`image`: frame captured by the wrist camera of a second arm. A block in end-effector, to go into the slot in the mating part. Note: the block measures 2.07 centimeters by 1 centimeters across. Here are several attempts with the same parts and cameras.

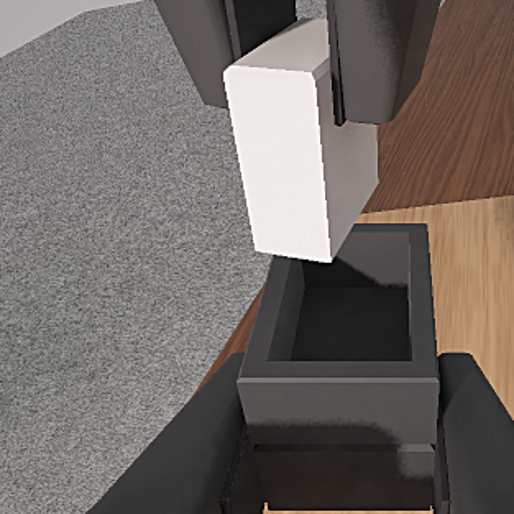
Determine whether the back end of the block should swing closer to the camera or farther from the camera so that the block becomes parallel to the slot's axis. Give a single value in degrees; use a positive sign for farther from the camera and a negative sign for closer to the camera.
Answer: 0
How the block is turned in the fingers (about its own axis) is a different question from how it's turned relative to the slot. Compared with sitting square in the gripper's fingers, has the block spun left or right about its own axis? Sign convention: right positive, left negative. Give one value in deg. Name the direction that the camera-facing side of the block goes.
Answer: 0
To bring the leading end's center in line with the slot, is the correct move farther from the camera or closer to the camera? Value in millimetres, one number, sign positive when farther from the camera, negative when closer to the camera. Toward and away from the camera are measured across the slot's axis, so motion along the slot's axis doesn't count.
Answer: -6.4
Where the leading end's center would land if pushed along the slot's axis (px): [326, 262]
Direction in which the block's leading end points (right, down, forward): [0.00, 0.78, 0.63]
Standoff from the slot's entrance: 7.5 mm

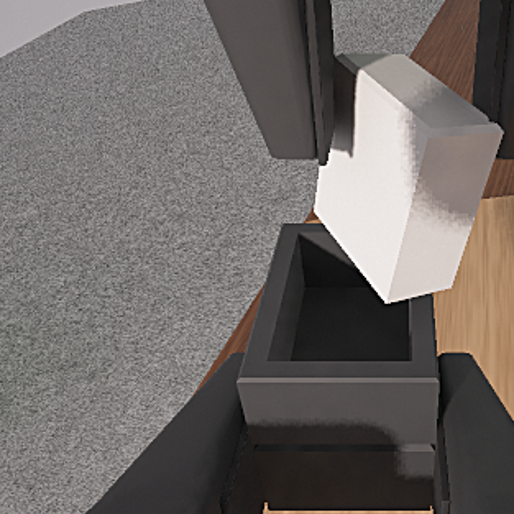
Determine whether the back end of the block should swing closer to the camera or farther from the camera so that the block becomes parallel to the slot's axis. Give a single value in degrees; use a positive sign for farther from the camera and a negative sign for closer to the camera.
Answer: 2
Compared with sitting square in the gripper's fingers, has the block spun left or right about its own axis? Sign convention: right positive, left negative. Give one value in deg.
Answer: 31
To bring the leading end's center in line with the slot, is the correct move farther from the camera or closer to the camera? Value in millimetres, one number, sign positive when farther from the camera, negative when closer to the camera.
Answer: -2.6
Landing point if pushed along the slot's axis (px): [379, 275]
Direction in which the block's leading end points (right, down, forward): [-0.20, 0.76, 0.62]
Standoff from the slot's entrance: 4.1 mm

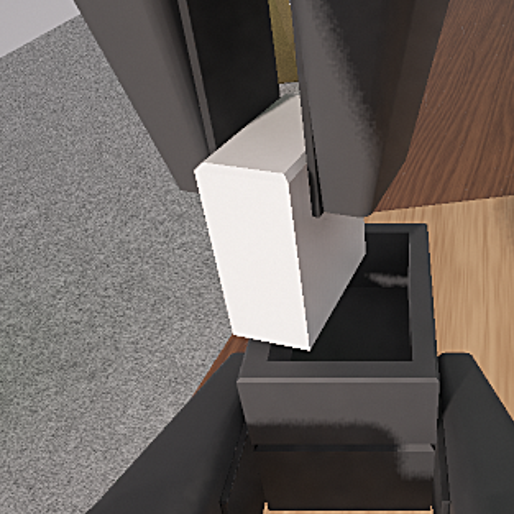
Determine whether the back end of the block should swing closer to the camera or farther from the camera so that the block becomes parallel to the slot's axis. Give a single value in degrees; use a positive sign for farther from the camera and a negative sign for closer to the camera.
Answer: 0
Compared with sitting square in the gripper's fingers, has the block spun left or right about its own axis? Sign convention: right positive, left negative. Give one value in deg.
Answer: 0
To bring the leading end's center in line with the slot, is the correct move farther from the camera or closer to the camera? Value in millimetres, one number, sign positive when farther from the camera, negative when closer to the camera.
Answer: 1.4
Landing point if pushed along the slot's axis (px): [306, 298]
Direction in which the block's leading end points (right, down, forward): [0.00, 0.78, 0.63]
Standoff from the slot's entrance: 0.7 mm

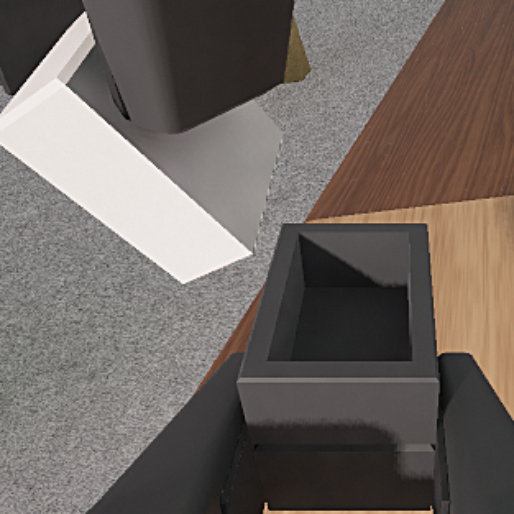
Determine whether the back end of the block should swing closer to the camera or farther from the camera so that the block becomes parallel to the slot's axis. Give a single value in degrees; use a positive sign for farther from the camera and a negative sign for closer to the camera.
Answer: 4
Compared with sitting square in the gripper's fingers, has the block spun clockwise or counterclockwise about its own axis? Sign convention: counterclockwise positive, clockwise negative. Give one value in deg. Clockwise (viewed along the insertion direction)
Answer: 30
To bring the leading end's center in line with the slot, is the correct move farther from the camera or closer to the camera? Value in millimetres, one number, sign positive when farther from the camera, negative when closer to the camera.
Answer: 0.4
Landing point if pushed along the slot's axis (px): [258, 301]
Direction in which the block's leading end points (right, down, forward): [0.51, 0.56, 0.65]
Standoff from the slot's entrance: 14.4 mm

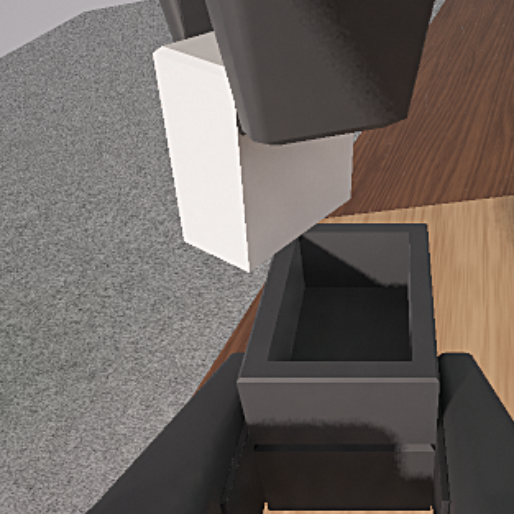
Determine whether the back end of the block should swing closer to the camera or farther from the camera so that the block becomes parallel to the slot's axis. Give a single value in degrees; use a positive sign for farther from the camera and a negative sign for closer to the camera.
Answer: 2
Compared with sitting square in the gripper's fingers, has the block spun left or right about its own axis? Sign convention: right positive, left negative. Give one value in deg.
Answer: 32
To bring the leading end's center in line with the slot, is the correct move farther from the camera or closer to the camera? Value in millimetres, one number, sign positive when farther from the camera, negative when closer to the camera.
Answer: -3.2
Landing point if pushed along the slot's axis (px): [282, 280]
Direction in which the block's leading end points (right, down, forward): [-0.09, 0.77, 0.63]
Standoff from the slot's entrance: 9.5 mm

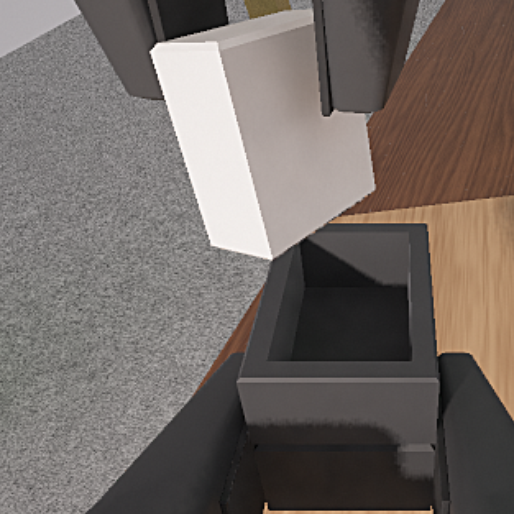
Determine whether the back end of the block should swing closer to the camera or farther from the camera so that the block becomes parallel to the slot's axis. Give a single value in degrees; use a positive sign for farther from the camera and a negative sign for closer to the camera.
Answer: -8
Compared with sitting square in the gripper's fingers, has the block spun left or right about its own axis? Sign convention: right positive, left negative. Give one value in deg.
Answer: -23
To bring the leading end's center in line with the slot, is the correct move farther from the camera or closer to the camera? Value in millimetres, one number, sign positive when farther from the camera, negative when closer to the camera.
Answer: -2.1
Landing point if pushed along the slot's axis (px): [307, 282]
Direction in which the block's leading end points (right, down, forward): [0.11, 0.84, 0.52]
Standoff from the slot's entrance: 10.1 mm

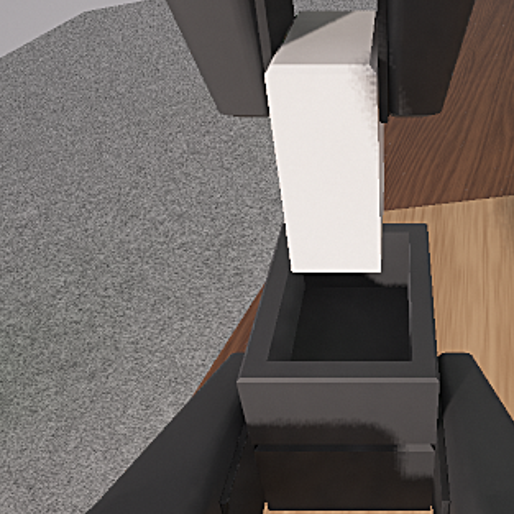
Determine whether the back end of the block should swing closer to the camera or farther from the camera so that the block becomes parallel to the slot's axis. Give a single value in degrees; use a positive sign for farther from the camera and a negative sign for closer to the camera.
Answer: 0
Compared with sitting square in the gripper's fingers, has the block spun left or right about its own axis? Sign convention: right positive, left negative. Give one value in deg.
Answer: 0
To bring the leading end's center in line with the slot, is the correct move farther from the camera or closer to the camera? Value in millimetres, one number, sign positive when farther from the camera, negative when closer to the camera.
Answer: 0.0
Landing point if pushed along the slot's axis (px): [347, 288]
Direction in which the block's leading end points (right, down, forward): [0.00, 0.78, 0.63]
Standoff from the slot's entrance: 9.9 mm

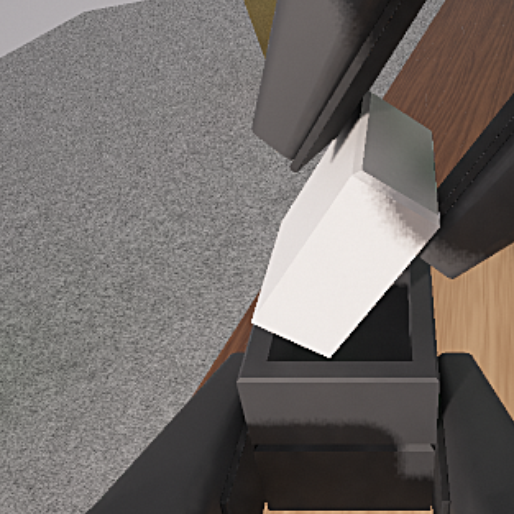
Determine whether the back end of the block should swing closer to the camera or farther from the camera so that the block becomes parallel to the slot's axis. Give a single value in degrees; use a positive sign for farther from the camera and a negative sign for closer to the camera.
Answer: 7
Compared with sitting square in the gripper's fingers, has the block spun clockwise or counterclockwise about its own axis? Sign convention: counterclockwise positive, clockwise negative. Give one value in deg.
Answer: 15
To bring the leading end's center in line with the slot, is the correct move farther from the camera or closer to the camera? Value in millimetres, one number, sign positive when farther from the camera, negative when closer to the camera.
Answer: 3.2
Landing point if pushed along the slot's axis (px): [303, 307]
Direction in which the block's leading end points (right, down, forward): [-0.55, 0.64, 0.53]
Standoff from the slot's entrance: 3.3 mm
